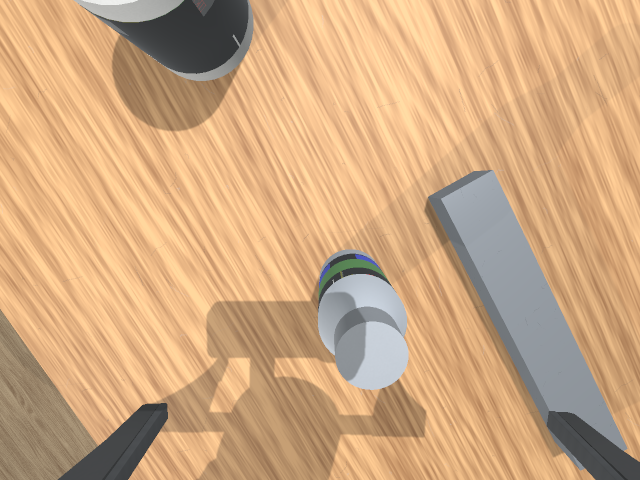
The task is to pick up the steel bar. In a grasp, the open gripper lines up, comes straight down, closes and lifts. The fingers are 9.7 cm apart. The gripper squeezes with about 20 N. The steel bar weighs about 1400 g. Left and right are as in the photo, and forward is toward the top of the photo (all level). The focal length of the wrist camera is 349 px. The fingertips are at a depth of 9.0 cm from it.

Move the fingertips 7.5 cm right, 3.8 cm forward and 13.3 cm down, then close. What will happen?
It swings in the fingers, since they grip too far from its center of mass.
